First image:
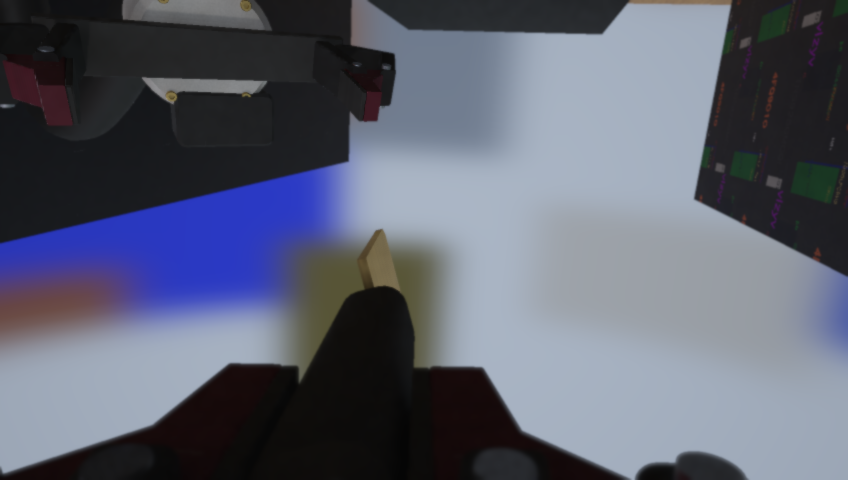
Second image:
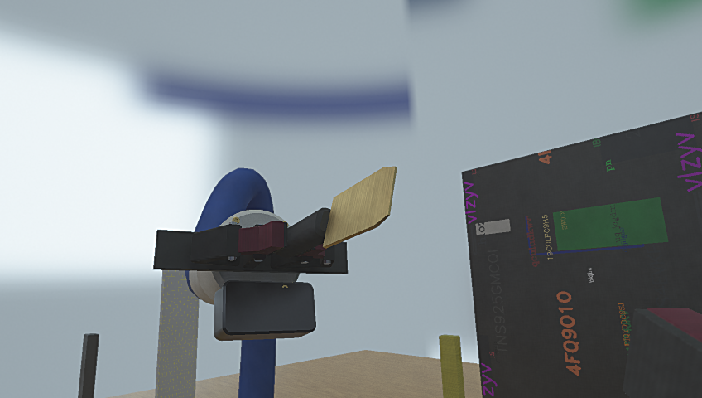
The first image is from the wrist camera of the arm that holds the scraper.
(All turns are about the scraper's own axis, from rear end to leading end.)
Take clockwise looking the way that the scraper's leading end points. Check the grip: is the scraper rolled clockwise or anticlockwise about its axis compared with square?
anticlockwise

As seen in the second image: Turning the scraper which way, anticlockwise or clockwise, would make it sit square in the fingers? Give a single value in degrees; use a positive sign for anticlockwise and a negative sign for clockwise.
15

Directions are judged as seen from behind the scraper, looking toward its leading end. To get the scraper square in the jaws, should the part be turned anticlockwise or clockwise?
clockwise
